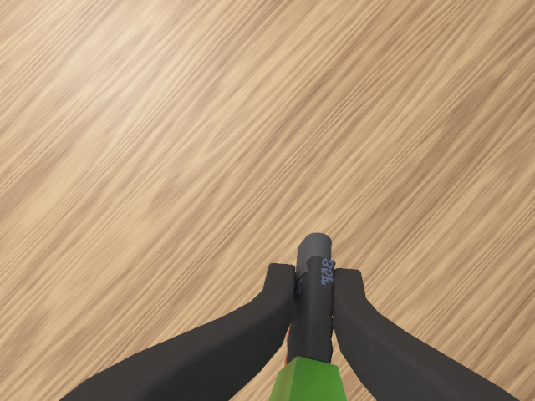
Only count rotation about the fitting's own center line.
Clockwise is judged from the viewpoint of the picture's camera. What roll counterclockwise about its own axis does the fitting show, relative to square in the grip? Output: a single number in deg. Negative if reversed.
-21
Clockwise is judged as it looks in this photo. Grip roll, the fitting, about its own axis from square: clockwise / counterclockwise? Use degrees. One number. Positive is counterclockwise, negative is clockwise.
-21
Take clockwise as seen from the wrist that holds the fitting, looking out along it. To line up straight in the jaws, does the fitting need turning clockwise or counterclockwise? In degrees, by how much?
counterclockwise, 21 degrees
